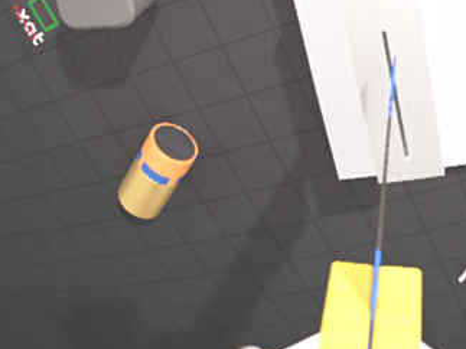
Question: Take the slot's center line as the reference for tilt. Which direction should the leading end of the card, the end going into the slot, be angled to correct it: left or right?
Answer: left
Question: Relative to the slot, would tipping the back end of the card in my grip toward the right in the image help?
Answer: Yes
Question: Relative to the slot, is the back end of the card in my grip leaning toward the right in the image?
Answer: No
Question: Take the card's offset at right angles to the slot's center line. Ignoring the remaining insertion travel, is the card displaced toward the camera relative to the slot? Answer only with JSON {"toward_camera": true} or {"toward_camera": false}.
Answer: {"toward_camera": false}
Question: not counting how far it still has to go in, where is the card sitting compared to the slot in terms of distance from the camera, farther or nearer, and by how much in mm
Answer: farther, 1 mm
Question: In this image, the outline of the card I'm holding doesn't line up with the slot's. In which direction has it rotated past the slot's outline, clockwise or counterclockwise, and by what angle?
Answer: Clockwise, 14°.
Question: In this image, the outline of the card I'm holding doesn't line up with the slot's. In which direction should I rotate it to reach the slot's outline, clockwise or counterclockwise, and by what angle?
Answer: Counterclockwise, 14°.
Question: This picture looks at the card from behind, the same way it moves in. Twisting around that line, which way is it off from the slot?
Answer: Clockwise.
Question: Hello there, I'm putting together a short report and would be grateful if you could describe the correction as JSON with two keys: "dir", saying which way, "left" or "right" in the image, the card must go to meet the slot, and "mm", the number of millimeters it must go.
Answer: {"dir": "right", "mm": 2}
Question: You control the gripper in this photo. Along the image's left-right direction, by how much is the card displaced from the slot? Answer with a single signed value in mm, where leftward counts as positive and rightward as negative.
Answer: +2 mm
